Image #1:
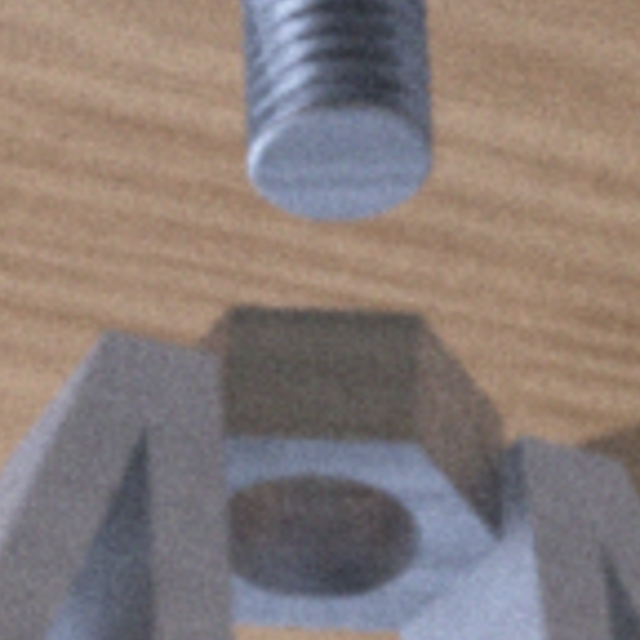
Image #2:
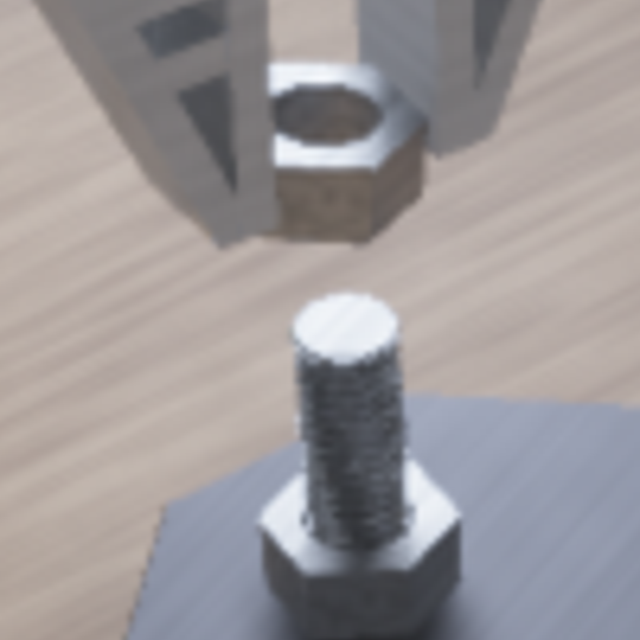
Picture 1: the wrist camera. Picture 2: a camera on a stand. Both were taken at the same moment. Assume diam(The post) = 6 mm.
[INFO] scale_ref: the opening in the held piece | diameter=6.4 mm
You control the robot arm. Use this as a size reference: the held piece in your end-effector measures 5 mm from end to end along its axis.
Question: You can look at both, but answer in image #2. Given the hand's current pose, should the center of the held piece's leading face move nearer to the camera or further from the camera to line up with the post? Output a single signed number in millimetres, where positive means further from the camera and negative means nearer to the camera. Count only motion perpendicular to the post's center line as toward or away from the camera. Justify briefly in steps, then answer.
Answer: Image #2: leading end at (318,195), post at (345,325)
Image #1: leading end at (321,402), post at (340,168)
Let g be the gap along the axis, d the offset away from image #2's camera, and s the offset to the right in image #2
s ≈ -0.9 mm
In image #2 it looks 7.1 mm out along the axis: 0.8 g + 0.6 d = 7.1
In image #1 it looks -0.9 mm across the axis (right is positive): -0.86 d - 0.51 s = -0.9
Solving: g = 7.7 mm, d = 1.6 mm
So: -1.6
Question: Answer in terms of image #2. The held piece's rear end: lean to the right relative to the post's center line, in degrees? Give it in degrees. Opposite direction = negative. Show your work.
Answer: Leading end at (318,195)
10 mm back along its center line: (326,36)
If it were straight, that would be at (307,38)
The difference has a component of 19.1 px to the right
At about 19.21 px/mm, that's 19.1 / 19.21 = 1.0 mm
Its rear end leans asin(1.0 / 10) = 6° that way, so its leading end points to the left
So: +6
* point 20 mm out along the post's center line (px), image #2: (322,16)
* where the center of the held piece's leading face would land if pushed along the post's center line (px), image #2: (327,309)
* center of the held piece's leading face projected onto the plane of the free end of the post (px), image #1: (314,200)
